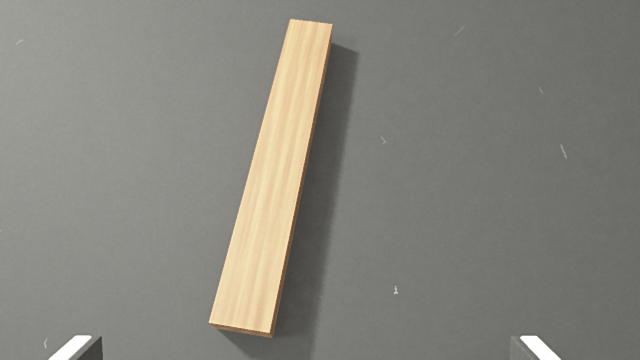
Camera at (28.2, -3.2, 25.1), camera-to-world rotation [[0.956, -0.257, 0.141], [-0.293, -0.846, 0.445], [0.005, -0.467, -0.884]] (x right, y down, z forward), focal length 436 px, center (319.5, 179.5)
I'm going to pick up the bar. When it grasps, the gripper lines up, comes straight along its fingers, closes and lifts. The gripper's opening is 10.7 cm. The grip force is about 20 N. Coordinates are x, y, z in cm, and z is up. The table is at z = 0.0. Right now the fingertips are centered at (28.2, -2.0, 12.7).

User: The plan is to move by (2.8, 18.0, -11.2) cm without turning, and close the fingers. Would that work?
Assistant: Yes.

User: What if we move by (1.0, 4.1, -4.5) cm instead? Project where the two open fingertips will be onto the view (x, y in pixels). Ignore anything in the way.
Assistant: (169, 257) and (437, 257)

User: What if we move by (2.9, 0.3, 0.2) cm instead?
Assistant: (208, 314) and (600, 314)

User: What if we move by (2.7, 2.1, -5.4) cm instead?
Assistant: (226, 299) and (491, 299)
